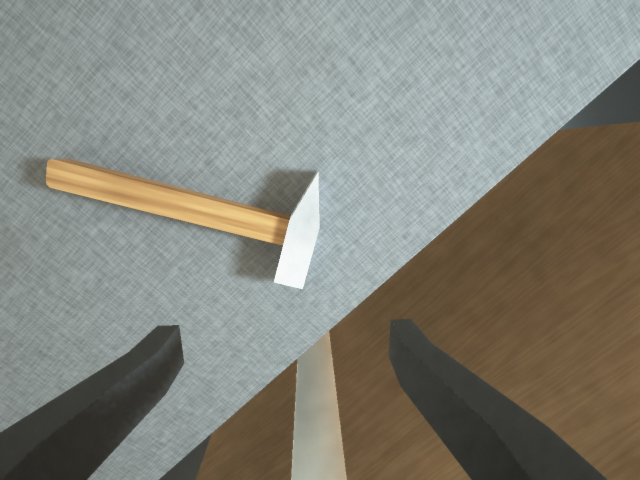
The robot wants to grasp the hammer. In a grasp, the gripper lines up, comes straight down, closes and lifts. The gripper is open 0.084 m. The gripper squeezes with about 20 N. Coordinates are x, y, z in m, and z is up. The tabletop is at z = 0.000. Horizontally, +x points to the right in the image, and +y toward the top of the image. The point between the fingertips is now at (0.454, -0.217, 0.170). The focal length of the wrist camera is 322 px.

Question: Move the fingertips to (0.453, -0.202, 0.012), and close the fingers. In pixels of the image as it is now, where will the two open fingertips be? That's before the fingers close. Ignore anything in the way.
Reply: (248, 225) and (345, 224)

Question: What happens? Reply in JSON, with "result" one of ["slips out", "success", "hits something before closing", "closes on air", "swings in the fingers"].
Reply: {"result": "hits something before closing"}
